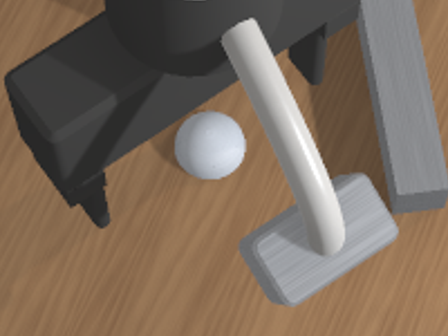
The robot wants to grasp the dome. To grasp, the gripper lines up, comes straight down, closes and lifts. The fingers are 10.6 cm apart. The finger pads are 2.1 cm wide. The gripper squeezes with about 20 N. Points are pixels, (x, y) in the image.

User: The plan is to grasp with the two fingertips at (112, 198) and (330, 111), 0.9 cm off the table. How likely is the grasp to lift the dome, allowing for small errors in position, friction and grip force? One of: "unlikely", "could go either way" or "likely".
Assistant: could go either way
